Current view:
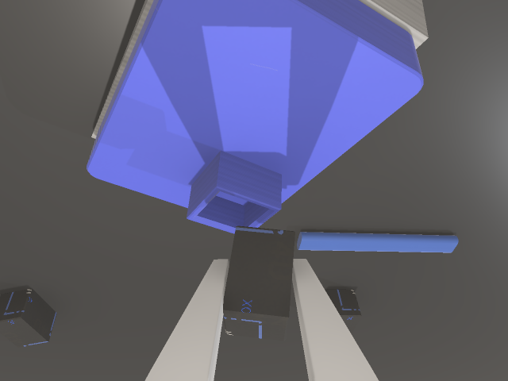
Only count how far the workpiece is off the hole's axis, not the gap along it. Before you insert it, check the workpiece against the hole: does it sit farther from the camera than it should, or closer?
Closer
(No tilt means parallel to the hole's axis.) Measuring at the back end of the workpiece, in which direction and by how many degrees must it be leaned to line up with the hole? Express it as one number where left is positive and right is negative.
-4.4°
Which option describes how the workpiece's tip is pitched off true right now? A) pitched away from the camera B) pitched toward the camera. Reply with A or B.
A
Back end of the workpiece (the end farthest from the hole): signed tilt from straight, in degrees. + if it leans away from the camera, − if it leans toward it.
-2.7°
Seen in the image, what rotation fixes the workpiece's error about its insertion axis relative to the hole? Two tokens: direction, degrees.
clockwise 31.1
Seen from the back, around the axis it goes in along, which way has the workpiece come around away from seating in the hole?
Counterclockwise
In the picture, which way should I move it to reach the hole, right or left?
left
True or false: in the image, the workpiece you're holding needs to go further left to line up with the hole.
True
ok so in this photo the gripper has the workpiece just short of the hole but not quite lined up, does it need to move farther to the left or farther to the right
farther to the left
